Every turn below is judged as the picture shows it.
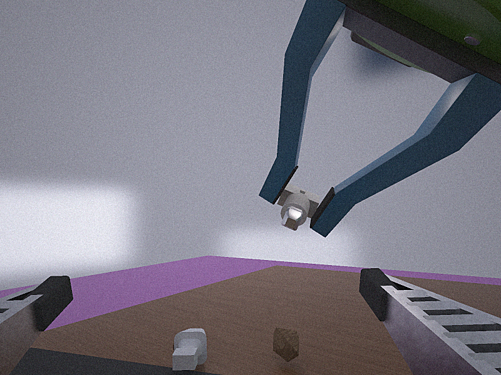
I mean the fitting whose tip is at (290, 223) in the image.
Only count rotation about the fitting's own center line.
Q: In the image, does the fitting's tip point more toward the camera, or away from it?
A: toward
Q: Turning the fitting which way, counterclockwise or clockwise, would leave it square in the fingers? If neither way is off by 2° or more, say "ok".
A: clockwise
